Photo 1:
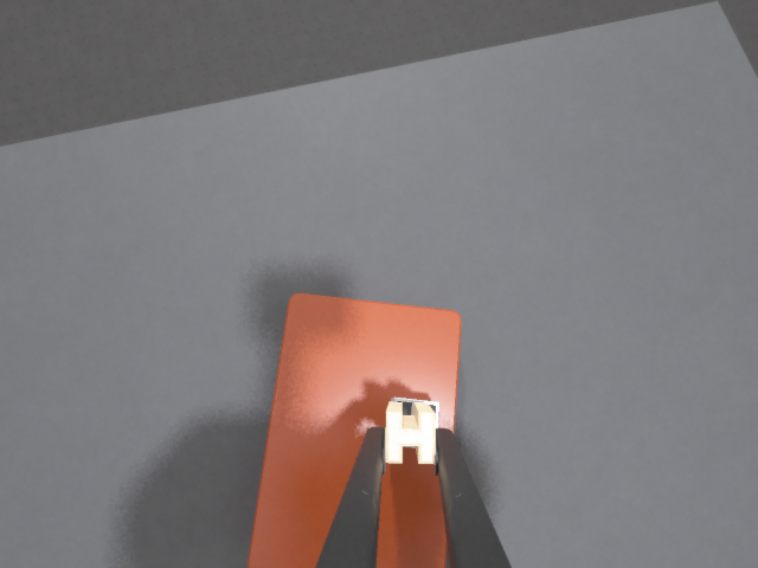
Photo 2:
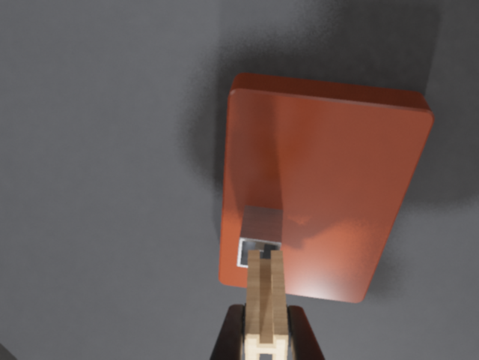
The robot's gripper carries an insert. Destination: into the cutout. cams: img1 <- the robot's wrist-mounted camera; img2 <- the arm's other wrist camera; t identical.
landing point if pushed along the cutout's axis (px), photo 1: [407, 421]
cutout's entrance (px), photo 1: [415, 423]
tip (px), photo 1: [407, 421]
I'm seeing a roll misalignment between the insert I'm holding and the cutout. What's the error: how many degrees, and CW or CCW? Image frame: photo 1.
5.1° CCW
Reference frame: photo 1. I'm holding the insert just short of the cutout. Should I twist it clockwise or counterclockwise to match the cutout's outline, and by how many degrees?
Clockwise, 5.1 degrees.
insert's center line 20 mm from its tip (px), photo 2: [265, 297]
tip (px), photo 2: [265, 261]
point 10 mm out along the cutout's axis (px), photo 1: [418, 424]
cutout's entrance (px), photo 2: [258, 255]
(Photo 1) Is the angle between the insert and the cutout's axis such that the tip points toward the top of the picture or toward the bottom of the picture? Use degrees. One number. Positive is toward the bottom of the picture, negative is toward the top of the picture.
-3.8
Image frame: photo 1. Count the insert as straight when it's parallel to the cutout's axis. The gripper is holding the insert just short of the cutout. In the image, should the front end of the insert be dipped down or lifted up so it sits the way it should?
down
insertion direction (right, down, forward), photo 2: [0.12, -0.59, 0.80]
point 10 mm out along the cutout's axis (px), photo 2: [256, 273]
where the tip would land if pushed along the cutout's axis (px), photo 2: [265, 257]
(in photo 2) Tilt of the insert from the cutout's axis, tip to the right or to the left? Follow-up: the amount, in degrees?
4.2° left
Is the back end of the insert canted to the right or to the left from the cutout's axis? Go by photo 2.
right
